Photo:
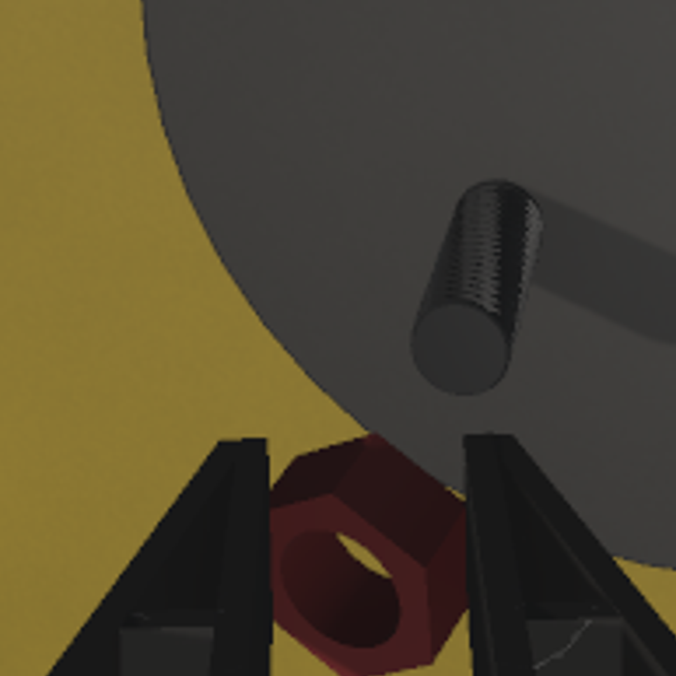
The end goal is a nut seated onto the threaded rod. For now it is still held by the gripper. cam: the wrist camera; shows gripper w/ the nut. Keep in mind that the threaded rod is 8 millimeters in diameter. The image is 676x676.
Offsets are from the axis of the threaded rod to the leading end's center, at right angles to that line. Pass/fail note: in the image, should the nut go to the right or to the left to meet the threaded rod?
To the right

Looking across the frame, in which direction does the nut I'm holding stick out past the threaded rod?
To the left.

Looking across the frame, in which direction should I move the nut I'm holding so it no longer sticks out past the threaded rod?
To the right.

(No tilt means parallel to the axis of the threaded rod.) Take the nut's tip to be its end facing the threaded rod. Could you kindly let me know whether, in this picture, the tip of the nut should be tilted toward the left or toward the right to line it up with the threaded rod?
The tip should be tilted toward the left.

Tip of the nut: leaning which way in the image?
Right

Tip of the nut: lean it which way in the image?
Left

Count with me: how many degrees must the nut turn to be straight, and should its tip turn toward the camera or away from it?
14 degrees, away from the camera.
